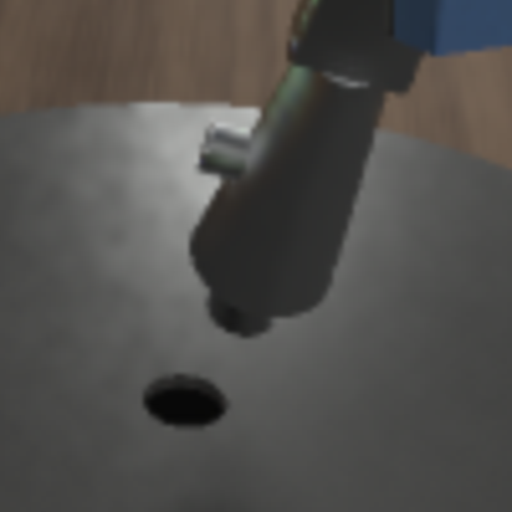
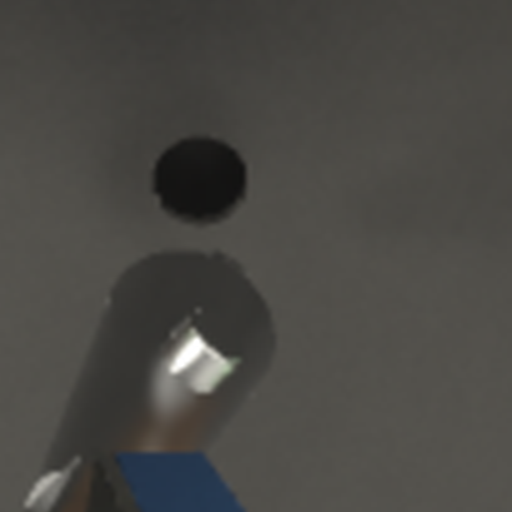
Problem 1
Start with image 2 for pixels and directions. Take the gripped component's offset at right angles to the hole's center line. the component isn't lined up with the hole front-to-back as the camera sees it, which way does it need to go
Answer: forward, toward the camera
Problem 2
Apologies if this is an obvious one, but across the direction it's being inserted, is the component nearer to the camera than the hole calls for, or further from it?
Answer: further
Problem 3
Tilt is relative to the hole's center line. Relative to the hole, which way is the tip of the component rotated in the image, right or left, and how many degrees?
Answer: Right, 18 degrees
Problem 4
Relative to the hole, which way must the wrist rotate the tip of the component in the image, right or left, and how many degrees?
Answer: Left, 18 degrees
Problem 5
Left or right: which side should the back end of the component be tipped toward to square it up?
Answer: Right
